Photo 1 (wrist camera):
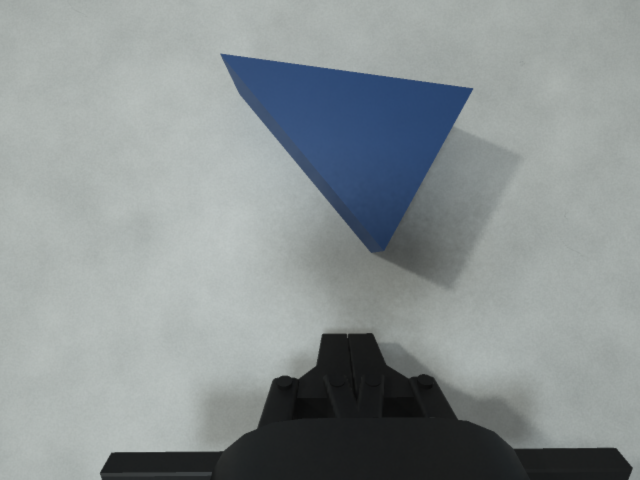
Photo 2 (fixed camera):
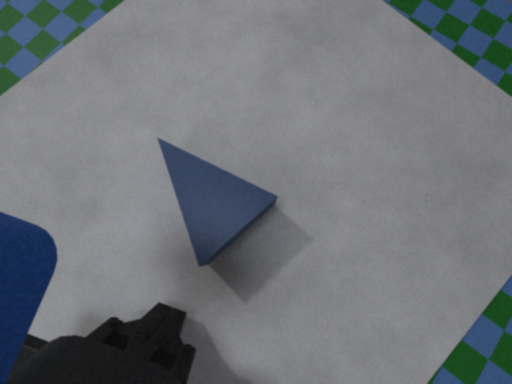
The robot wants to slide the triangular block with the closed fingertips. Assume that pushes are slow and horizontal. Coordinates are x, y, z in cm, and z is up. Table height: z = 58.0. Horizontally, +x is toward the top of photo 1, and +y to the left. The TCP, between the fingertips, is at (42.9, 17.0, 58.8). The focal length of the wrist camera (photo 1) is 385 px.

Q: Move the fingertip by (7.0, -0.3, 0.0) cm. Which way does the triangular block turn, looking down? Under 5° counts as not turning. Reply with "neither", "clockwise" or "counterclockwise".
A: counterclockwise
